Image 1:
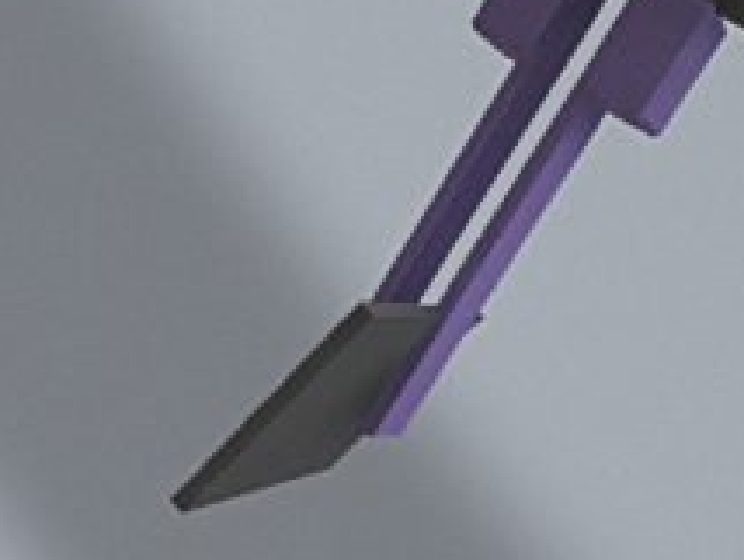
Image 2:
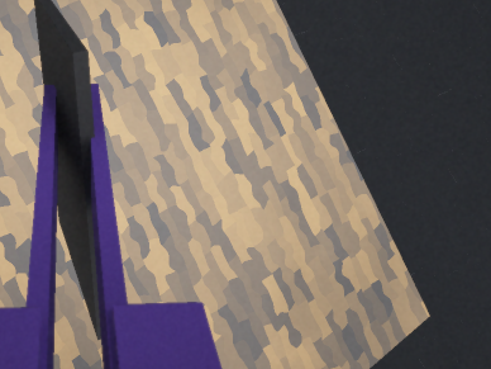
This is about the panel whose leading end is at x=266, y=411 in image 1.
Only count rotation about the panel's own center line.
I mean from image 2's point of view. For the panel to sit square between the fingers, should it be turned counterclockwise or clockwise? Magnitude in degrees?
13.6° clockwise

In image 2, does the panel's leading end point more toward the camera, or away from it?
Away

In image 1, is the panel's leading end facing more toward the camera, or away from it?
Toward

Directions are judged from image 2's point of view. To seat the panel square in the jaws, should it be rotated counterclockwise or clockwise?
Clockwise
